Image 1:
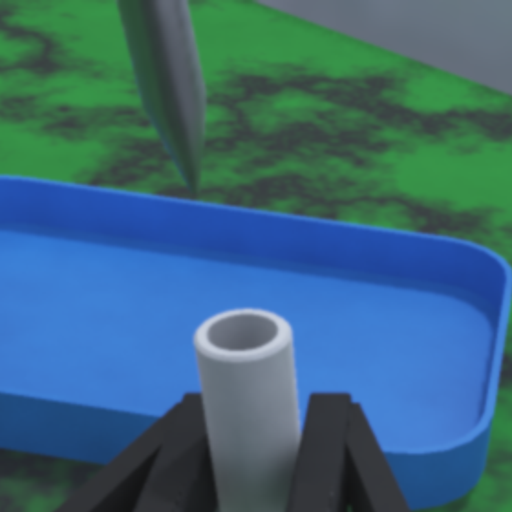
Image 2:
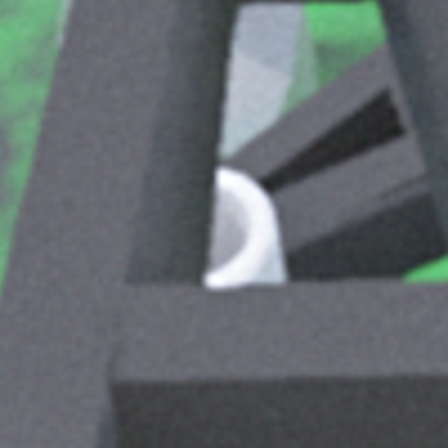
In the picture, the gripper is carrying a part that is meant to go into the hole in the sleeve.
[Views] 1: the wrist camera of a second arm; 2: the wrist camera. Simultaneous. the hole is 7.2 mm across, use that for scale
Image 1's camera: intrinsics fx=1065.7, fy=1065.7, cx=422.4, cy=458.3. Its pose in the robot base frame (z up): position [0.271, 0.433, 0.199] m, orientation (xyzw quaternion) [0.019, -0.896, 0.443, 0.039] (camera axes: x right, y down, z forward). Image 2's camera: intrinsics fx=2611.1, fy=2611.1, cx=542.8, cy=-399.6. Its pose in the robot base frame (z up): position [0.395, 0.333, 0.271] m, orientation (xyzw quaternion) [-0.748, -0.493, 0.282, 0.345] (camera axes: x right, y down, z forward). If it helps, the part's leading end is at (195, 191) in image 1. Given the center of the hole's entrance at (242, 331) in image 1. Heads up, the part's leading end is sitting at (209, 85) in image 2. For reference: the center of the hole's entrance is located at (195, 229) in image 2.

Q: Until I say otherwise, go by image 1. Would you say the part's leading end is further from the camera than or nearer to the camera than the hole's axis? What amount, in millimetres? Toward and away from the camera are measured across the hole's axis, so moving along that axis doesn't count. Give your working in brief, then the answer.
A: Image 1: tip at (195, 191), hole at (242, 331)
Image 2: tip at (209, 85), hole at (195, 229)
Let g be the gap along the axis, d the offset away from image 1's camera, and s the offset to the right in image 1
s ≈ -2.6 mm
In image 1 it looks 12.7 mm out along the axis: 0.86 g + 0.51 d + 0.01 s = 12.7
In image 2 it looks 2.5 mm across the axis (right is positive): -0.95 d - 0.3 s = 2.5
Solving: g = 15.9 mm, d = -1.8 mm
Final answer: nearer, 1.8 mm
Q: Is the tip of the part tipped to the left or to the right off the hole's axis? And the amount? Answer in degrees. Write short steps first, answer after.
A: Tip at (195, 191)
10 mm back along its center line: (169, 79)
If it were straight, that would be at (179, 78)
The difference has a component of 10.1 px to the left
At about 12.23 px/mm, that's 10.1 / 12.23 = 0.8 mm
Its back end leans asin(0.8 / 10) = 5° that way, so its tip points to the right
Final answer: right, 5 degrees
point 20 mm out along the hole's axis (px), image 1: (218, 137)
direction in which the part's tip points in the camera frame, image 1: [0.08, 0.78, 0.62]
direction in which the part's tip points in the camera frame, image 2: [0.00, 0.69, 0.72]
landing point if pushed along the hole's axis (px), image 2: (240, 245)
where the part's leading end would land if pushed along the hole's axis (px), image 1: (216, 344)
